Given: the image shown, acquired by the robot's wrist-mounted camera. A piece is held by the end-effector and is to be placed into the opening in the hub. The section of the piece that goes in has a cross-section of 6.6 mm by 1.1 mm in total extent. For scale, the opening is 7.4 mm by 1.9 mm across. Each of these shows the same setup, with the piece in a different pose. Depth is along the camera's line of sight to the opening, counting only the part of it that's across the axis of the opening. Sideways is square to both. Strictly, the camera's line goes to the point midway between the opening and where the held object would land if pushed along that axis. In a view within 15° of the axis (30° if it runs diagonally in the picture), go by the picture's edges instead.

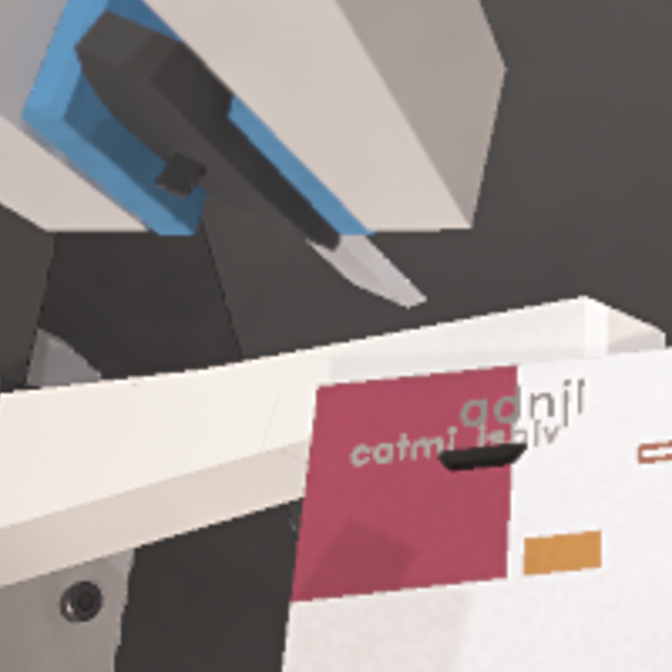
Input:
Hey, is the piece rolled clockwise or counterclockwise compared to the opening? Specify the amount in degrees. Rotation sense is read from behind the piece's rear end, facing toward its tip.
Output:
Clockwise, 29 degrees
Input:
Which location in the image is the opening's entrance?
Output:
(482, 457)

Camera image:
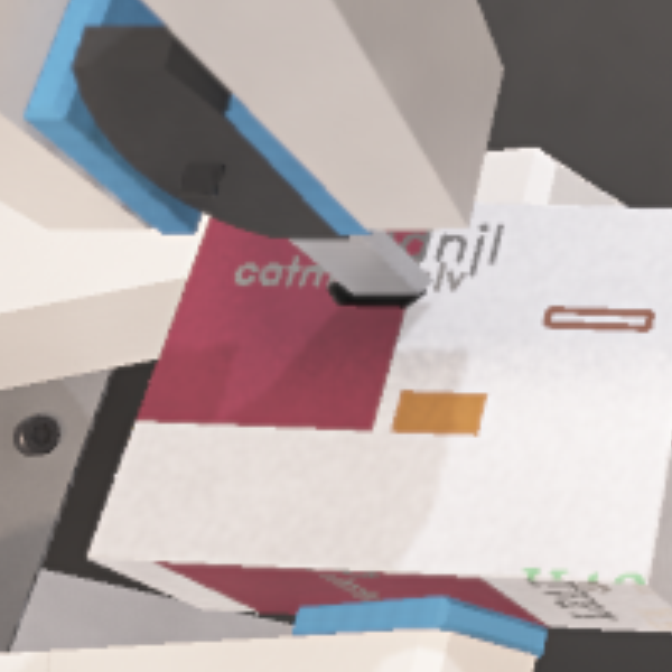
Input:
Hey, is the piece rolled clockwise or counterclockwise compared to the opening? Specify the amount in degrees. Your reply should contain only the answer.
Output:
Counterclockwise, 2 degrees
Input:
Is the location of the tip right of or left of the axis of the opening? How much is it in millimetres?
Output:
Right, 0.9 mm
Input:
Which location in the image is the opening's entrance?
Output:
(375, 295)

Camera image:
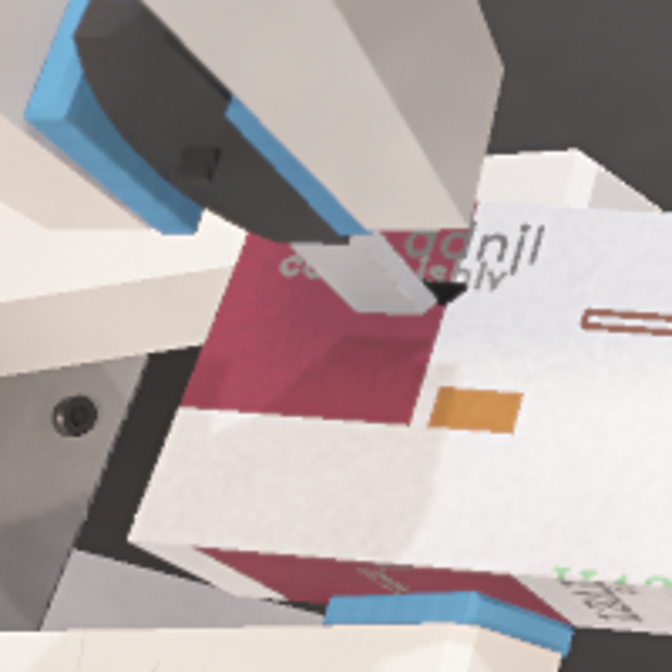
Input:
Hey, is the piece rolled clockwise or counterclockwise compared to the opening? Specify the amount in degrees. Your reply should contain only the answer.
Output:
Counterclockwise, 2 degrees
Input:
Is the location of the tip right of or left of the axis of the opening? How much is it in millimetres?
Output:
Left, 2.0 mm
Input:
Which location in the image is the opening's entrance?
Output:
(416, 291)

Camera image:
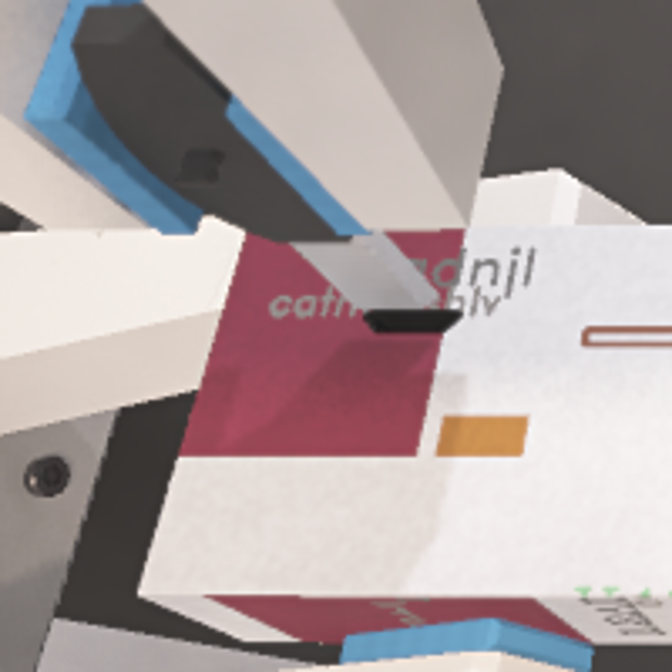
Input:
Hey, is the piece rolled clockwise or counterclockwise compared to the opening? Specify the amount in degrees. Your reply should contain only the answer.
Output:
0 degrees
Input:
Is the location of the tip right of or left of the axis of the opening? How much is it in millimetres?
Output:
0.0 mm
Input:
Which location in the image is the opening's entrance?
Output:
(411, 321)

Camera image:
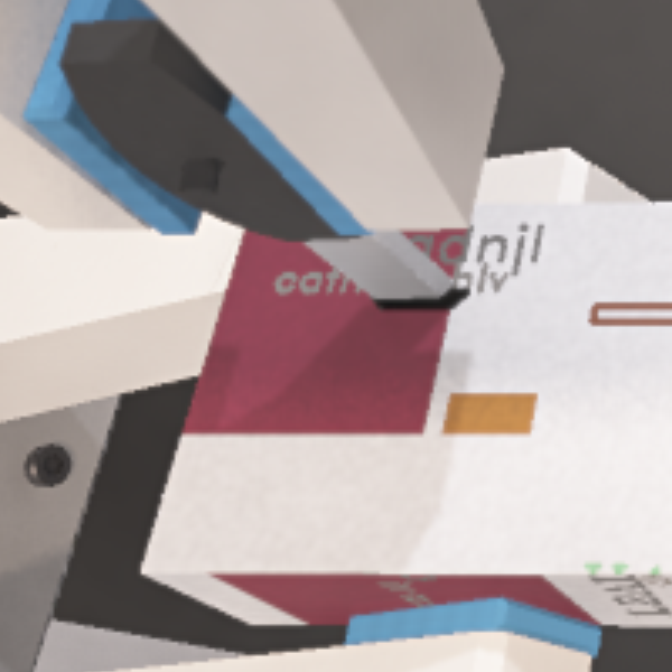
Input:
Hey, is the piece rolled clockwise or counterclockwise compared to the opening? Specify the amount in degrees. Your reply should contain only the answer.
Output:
Counterclockwise, 1 degree
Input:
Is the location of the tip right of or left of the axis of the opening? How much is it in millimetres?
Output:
Left, 0.1 mm
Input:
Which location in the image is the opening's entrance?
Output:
(418, 298)

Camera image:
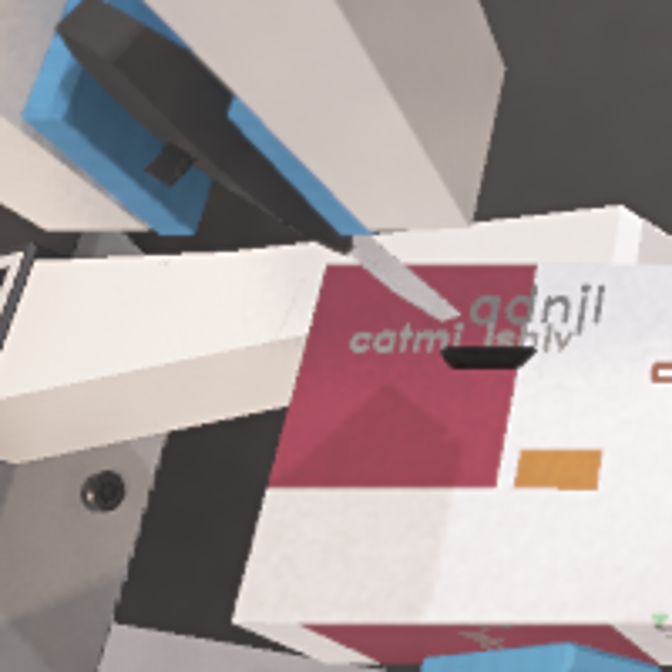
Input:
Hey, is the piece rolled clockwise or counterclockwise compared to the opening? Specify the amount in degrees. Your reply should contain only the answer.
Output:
Clockwise, 30 degrees
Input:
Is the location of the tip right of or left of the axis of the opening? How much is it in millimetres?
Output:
Left, 1.6 mm
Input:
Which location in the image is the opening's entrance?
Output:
(487, 357)
